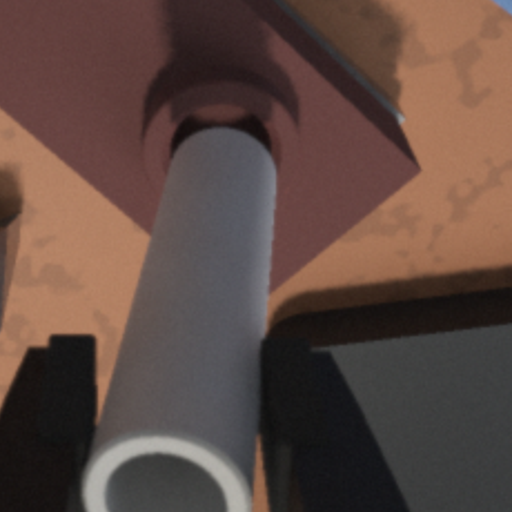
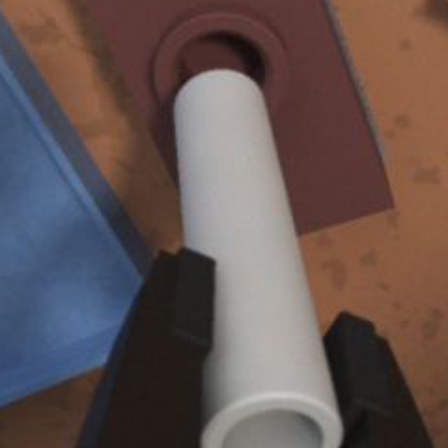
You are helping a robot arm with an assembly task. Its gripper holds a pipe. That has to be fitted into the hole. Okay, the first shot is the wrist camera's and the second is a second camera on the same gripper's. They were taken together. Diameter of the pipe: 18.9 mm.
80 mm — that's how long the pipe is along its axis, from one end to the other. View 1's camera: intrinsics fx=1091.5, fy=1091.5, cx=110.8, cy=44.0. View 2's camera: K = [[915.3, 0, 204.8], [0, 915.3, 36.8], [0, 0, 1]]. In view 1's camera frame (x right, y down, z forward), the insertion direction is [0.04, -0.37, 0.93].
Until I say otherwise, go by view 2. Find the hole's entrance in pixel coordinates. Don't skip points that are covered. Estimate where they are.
[221, 77]
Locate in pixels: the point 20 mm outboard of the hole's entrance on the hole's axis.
[219, 122]
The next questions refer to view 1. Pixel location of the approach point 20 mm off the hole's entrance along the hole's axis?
[227, 209]
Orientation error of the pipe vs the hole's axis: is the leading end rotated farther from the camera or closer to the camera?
farther
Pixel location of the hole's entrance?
[221, 154]
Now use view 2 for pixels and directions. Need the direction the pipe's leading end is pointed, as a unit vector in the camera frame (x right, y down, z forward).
[-0.08, -0.49, 0.87]
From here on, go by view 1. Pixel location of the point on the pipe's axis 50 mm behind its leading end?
[193, 342]
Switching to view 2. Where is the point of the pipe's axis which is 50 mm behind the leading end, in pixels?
[246, 281]
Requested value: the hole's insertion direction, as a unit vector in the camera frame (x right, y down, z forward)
[0.03, -0.41, 0.91]
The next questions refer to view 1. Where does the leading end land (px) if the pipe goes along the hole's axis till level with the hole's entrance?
[219, 147]
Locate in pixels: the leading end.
[222, 176]
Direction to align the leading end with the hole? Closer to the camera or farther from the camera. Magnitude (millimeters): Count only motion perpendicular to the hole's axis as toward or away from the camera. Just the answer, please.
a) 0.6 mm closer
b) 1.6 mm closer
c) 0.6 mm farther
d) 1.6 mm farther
d
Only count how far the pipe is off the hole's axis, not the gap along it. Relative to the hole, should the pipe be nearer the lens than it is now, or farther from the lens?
Farther
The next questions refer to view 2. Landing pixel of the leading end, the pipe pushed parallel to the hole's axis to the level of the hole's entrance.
[220, 83]
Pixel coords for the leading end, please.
[219, 108]
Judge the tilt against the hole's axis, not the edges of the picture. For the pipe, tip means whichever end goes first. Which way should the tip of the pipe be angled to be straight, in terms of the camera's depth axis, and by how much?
Away from the camera, 5°
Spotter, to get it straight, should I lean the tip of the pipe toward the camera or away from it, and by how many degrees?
Away from the camera, 5°
